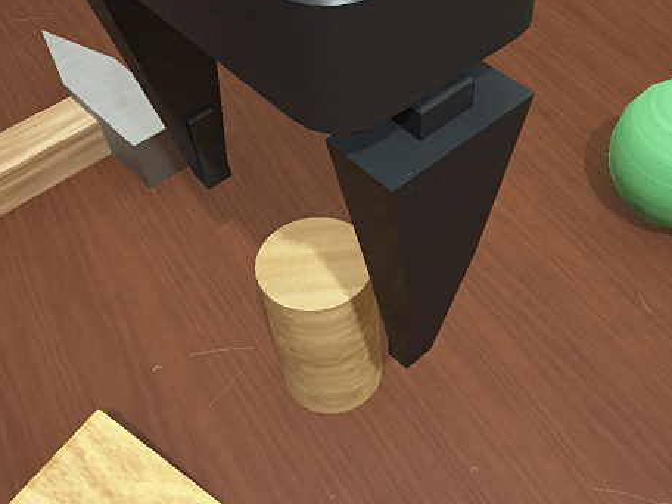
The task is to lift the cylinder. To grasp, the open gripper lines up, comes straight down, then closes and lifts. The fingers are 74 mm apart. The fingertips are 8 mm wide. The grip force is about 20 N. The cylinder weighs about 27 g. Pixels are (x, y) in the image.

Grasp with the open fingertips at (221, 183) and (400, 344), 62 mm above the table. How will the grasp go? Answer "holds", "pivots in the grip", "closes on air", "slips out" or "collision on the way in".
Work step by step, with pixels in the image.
Way in: clear.
Between the pads: nothing. They close 4 mm short of it.
Answer: closes on air
